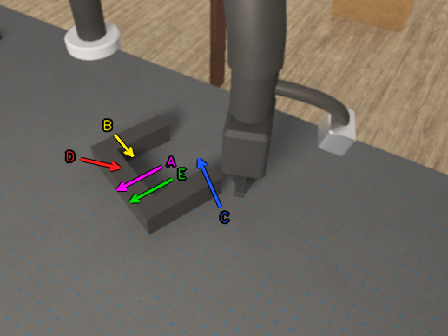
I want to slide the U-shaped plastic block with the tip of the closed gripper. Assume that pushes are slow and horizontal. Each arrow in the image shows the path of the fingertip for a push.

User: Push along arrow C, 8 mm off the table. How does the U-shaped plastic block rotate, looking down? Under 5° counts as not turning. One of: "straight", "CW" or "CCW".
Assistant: CCW
